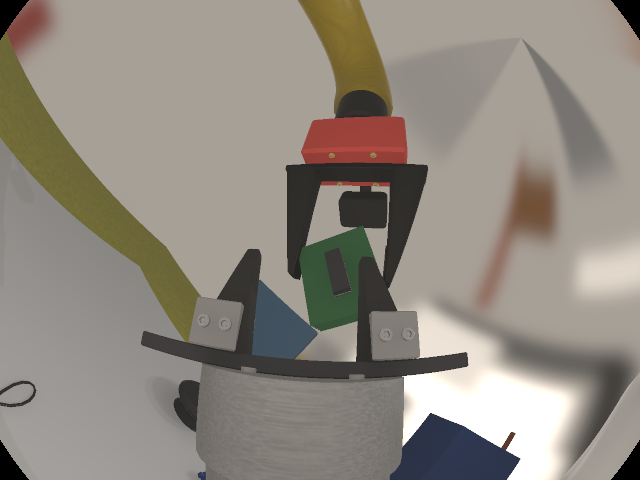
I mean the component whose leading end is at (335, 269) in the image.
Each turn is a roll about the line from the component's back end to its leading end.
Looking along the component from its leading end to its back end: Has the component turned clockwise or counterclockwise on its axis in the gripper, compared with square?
Counterclockwise
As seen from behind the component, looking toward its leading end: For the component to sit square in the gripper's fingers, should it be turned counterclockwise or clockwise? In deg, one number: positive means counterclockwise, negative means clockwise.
+23
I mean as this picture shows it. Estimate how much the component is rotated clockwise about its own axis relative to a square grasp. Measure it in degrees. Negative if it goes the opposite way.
-23
